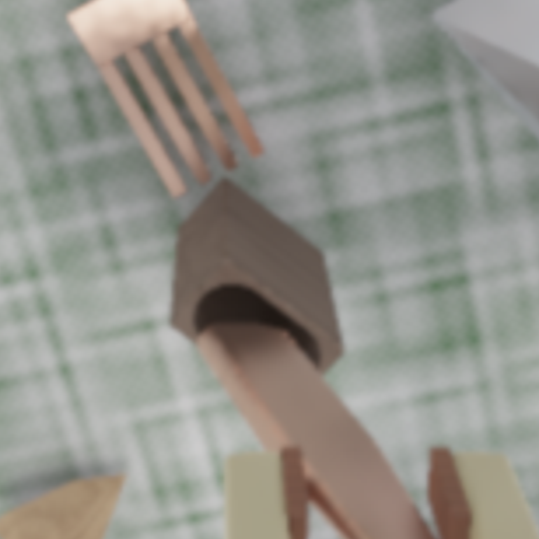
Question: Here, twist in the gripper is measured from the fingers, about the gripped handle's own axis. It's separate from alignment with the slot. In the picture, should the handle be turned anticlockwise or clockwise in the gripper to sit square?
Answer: anticlockwise

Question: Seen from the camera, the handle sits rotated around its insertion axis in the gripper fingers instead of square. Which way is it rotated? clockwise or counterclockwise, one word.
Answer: clockwise

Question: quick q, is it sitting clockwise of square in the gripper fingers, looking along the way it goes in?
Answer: yes

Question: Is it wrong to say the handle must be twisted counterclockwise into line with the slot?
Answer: Yes

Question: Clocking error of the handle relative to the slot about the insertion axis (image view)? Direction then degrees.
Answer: CCW 29.5 deg

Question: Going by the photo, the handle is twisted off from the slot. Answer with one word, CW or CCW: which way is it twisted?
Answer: CCW

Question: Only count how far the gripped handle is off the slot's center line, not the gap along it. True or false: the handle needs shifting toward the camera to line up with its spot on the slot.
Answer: False

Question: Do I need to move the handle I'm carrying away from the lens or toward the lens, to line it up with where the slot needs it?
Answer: I need to move it away from the lens.

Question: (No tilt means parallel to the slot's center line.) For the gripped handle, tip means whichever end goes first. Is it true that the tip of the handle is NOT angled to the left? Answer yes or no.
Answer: no

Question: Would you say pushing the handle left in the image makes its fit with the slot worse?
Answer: Yes
